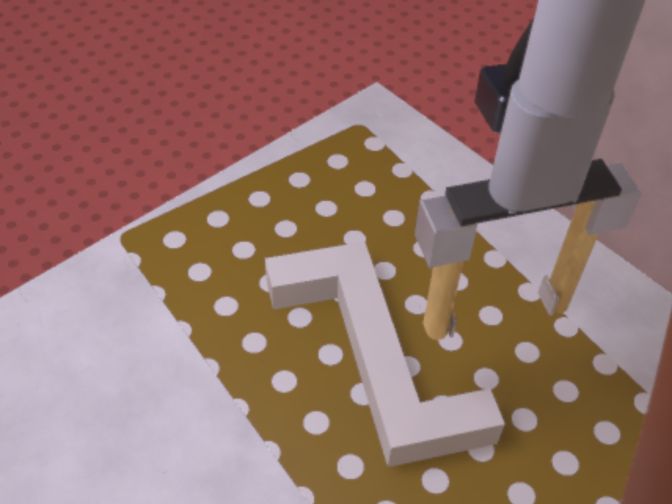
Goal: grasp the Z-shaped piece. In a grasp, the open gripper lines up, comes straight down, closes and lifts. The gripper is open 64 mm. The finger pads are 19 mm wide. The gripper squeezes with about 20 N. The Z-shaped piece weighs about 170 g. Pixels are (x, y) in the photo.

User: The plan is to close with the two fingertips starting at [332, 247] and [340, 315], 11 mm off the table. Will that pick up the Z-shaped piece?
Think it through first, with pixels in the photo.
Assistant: Way in: a finger hits the Z-shaped piece at [361, 302].
Answer: No
